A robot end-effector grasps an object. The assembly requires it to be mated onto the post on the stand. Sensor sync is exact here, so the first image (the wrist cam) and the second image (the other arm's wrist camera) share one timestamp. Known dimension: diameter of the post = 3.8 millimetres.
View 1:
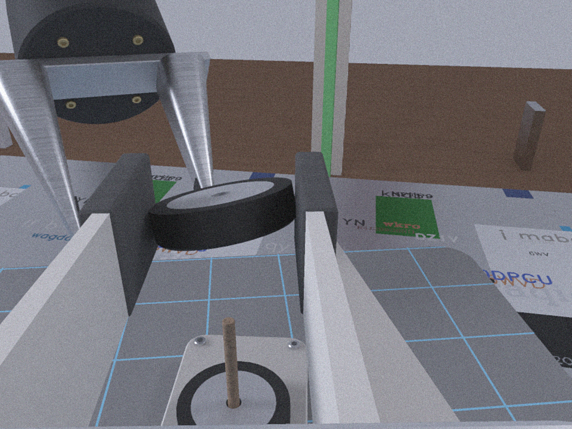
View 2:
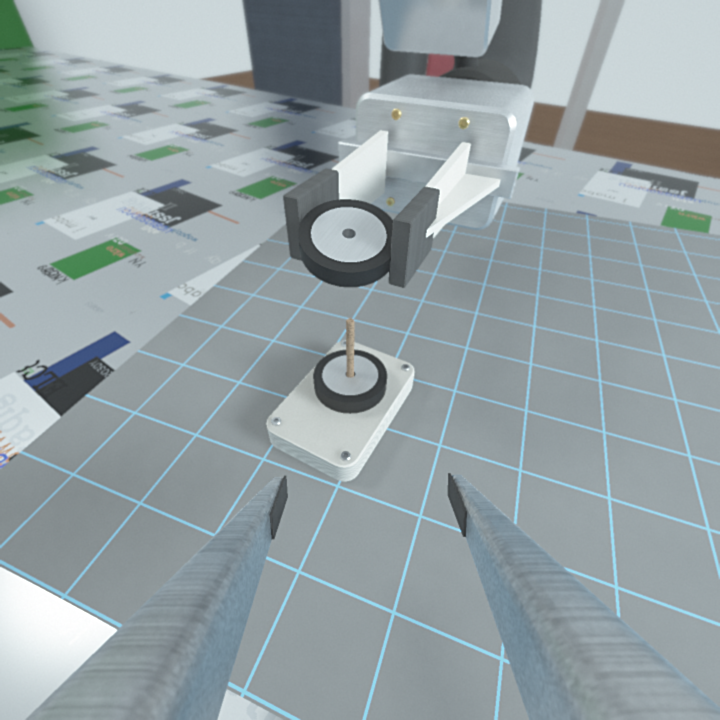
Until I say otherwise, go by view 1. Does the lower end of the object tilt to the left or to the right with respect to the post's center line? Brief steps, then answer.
Lower end at (227, 227)
10 mm back along its center line: (220, 190)
If it were straight, that would be at (225, 192)
The difference has a component of 5.7 px to the left
At about 3.98 px/mm, that's 5.7 / 3.98 = 1.4 mm
Its top leans asin(1.4 / 10) = 8° that way, so its lower end points to the right
=> Right
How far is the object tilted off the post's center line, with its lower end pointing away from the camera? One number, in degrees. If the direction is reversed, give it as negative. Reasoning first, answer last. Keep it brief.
If it were straight, the object would be seen about 61° from end-on
It's seen about 77° from end-on
Its top leans 77 - 61 = 16° further from the camera, so its lower end points nearer to the camera
=> -16
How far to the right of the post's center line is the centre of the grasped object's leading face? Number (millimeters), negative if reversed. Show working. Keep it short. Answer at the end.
Lower end at (227, 227), post at (228, 320)
Gap along the axis ≈ 32.2 mm
Pushed straight on, it lands at (233, 324)
Its miss has a component of 4.9 px to the right
Scale that way ≈ 3.44 px/mm
Offset = 4.9 / 3.44 = 1.4 mm
=> +1.4
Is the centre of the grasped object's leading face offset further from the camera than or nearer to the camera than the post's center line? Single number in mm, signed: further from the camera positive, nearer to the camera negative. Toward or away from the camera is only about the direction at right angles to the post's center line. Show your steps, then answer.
View 1: lower end at (227, 227), post at (228, 320)
View 2: lower end at (348, 251), post at (350, 320)
Let g be the gap along the axis, d the offset away from view 1's camera, and s the offset to the right in view 1
s ≈ 1.4 mm
In view 1 it looks 23.5 mm out along the axis: 0.77 g + 0.64 d = 23.5
In view 2 it looks 26.7 mm out along the axis: 0.79 g - 0.58 d + 0.21 s = 26.7
Solving: g = 32.1 mm, d = -1.9 mm
=> -1.9
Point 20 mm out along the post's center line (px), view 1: (224, 263)
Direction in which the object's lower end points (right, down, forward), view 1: [0.18, 0.96, 0.22]
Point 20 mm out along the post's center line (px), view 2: (349, 281)
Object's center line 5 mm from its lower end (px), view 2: (348, 241)
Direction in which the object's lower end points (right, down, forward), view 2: [-0.06, 0.48, 0.88]
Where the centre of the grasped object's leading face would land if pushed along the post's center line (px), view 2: (348, 317)
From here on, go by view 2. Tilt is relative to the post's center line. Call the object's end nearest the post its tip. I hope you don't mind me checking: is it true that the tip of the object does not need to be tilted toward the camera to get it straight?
No
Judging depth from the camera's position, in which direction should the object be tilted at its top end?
Away from the camera's position
